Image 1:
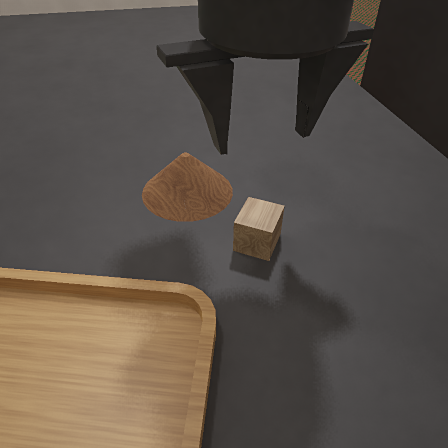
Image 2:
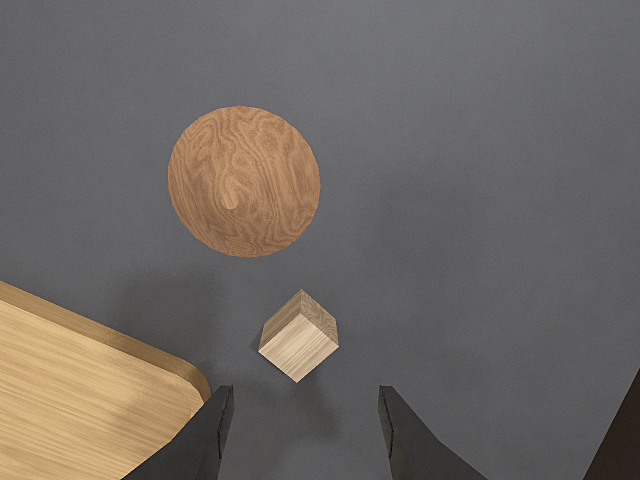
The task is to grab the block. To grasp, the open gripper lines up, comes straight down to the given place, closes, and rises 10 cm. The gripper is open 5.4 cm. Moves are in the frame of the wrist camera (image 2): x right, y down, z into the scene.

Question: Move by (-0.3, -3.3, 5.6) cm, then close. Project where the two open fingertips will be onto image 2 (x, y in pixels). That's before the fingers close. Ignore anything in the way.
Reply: (253, 288) and (356, 289)

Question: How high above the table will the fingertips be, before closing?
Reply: 1.4 cm

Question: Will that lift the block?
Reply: No.

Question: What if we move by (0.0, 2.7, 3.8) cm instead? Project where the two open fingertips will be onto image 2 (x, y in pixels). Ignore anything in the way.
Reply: (252, 420) and (365, 420)

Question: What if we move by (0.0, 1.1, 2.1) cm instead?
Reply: (245, 400) and (370, 400)

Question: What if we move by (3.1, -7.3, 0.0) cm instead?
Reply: (318, 200) and (461, 202)

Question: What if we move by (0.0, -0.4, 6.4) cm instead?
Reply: (261, 339) and (360, 339)

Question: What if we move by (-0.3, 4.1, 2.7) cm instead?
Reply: (240, 463) and (361, 462)

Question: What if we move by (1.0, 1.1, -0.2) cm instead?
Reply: (259, 430) and (405, 430)
